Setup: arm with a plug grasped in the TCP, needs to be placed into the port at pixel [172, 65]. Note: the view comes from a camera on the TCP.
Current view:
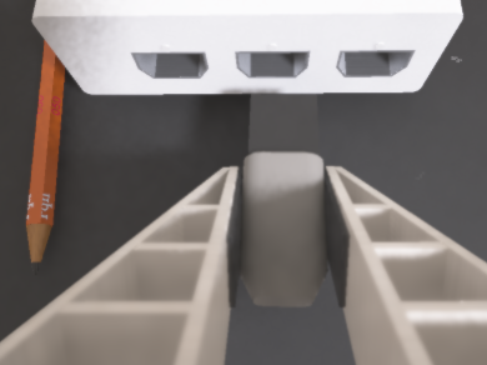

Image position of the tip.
(283, 105)
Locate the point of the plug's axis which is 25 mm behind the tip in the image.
(283, 192)
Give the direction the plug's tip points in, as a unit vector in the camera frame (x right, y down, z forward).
[0.02, -0.88, 0.48]
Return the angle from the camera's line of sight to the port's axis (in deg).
57
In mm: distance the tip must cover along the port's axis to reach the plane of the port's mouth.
9.5 mm
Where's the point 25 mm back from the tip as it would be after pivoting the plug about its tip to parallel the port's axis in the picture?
(285, 197)
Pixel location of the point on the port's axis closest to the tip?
(170, 98)
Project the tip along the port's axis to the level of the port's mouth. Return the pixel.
(282, 74)
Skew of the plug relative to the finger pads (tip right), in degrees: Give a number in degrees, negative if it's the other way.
1
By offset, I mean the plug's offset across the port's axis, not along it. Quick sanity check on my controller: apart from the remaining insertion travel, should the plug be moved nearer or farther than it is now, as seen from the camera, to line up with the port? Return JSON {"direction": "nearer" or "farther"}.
{"direction": "nearer"}
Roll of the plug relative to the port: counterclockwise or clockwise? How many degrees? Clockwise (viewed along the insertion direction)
0°
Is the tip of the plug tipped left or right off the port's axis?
right
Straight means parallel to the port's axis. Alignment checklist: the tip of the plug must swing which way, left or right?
left
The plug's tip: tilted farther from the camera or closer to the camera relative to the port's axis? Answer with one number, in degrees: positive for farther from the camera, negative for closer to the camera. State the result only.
8
